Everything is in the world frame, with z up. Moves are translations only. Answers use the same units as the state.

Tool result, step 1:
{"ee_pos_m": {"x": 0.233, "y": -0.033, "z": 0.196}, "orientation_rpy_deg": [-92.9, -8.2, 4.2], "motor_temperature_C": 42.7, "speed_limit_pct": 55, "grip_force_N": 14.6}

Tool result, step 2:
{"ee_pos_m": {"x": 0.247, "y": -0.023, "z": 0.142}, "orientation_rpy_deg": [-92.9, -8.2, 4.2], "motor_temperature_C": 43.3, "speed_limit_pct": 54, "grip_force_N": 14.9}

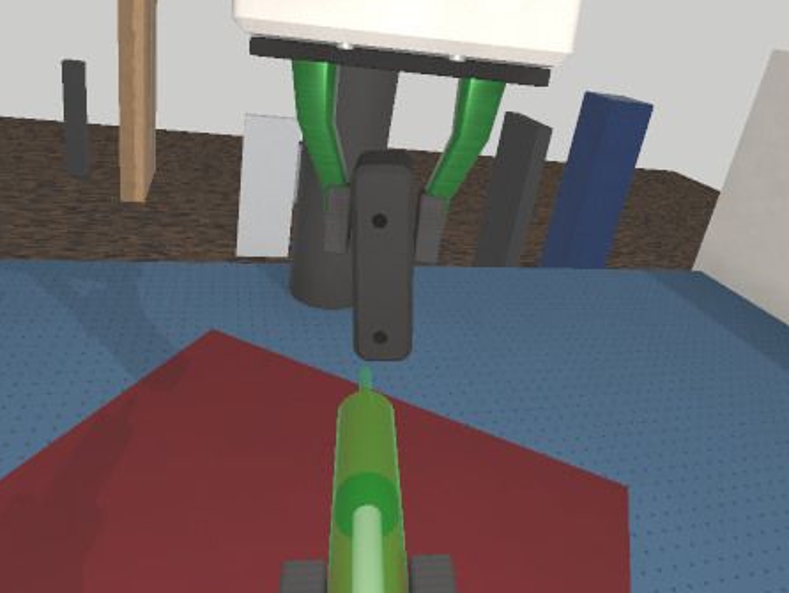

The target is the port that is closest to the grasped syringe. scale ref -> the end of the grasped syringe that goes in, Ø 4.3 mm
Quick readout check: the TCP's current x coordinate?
0.247
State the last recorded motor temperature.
43.3 C
